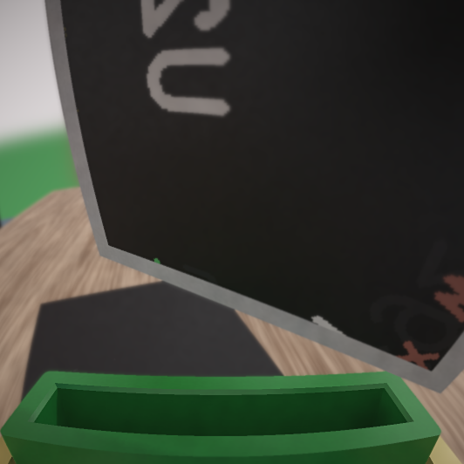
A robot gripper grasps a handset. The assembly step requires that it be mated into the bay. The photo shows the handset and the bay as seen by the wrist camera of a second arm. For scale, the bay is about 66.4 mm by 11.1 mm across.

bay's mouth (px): [220, 410]
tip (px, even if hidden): [257, 305]
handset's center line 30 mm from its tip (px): [274, 110]
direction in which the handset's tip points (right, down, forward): [0.01, 0.67, 0.75]
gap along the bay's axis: 17.3 mm
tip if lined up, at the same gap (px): [220, 317]
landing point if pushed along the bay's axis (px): [252, 393]

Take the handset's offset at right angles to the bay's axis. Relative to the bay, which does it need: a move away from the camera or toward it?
toward

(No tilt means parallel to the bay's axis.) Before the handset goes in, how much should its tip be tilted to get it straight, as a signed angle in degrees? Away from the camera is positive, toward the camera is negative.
-26°

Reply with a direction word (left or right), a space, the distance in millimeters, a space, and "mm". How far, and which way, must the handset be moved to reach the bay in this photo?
left 5.5 mm

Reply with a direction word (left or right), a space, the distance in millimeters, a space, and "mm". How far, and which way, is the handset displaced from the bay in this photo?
right 5.5 mm

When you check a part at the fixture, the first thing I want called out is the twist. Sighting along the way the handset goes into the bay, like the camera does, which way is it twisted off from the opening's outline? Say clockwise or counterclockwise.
clockwise
